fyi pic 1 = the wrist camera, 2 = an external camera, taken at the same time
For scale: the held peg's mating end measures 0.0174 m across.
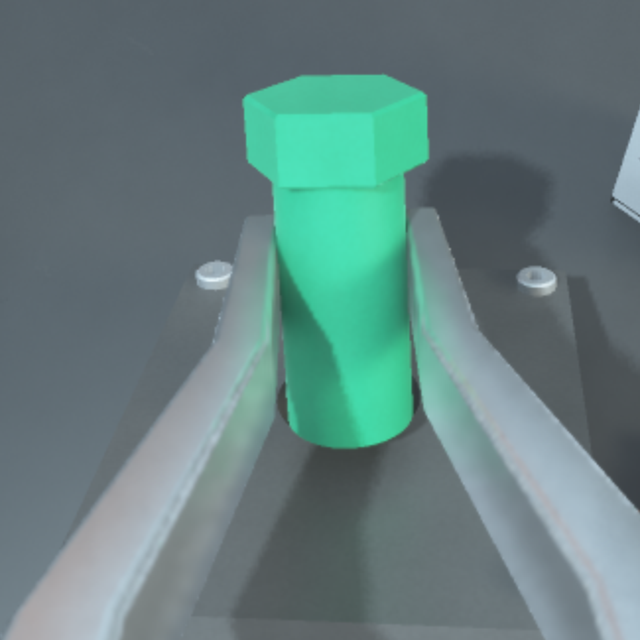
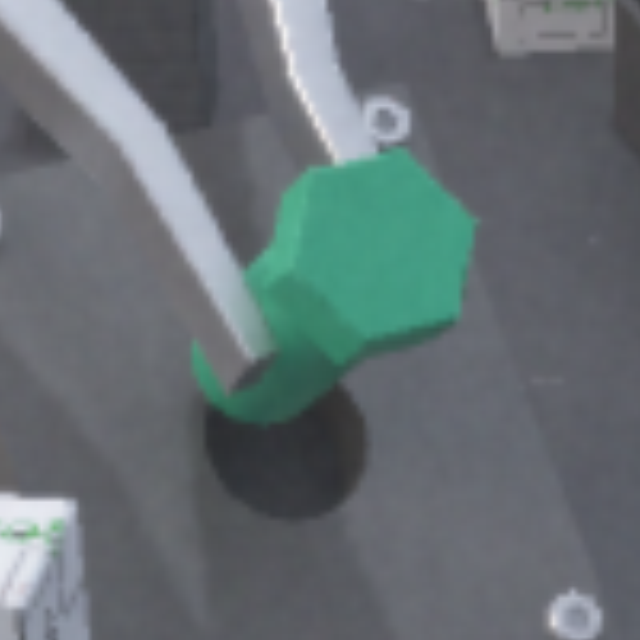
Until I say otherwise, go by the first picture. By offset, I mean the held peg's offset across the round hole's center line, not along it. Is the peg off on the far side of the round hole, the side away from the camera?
No

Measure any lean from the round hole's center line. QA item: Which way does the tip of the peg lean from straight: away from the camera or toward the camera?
The tip leans 7° toward the camera.
